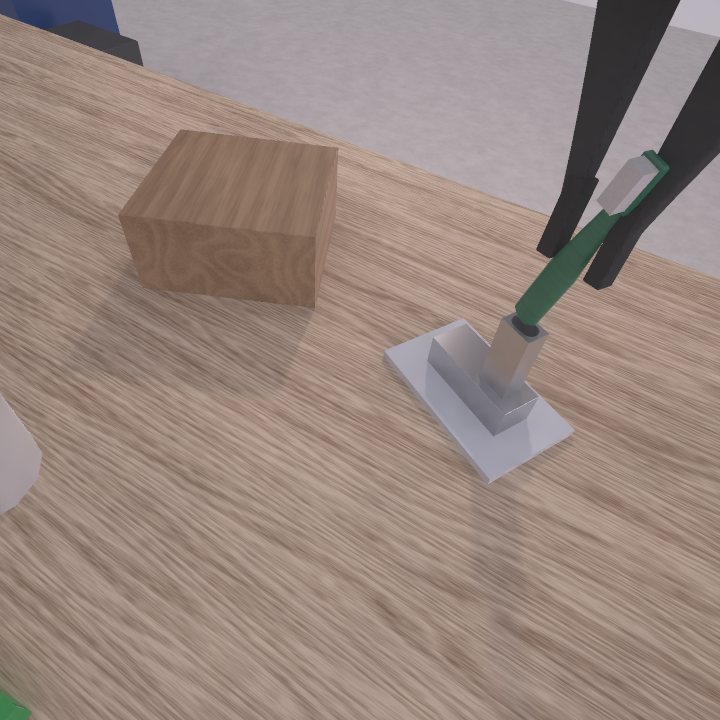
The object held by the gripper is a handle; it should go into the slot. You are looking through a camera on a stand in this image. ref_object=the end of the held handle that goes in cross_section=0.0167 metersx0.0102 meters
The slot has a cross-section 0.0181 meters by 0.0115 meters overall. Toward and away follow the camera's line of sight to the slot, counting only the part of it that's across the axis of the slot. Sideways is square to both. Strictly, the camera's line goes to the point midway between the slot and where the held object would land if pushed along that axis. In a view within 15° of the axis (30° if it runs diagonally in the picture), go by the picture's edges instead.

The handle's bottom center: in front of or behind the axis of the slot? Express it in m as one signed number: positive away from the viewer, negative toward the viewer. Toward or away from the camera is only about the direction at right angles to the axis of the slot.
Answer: +0.004
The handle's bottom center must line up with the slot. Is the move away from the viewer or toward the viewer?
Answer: Toward
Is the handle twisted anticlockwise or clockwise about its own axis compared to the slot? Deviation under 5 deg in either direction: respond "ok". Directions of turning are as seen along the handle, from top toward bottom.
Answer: ok
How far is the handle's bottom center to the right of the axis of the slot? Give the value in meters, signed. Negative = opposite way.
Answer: -0.003
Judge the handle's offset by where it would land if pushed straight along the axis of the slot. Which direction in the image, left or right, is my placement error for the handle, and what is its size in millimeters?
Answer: Left, 3 mm
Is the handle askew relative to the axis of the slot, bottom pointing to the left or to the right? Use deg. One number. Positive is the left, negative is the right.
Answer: +11
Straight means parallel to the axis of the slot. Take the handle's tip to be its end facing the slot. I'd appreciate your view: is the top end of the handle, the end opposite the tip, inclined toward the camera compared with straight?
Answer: Yes
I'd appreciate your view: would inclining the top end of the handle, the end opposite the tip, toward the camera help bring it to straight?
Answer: No
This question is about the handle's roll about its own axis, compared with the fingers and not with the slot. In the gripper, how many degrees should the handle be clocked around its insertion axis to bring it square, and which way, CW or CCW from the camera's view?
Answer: 5° CCW
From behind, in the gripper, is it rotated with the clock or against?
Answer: with
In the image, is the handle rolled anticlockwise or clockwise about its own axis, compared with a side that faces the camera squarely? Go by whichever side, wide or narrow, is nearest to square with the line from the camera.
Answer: Clockwise
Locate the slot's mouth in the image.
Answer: (525, 325)
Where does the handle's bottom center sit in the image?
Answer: (523, 317)
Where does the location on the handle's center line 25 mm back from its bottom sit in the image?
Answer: (545, 291)
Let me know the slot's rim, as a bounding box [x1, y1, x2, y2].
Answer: [511, 315, 539, 336]
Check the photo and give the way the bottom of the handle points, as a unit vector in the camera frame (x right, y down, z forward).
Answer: [-0.19, 0.48, 0.86]
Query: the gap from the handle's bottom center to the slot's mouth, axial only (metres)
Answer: 0.002
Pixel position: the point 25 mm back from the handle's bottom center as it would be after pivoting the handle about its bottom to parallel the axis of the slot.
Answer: (538, 283)
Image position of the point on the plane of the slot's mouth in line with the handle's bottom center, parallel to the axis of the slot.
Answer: (521, 320)
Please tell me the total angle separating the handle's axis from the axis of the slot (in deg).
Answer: 13
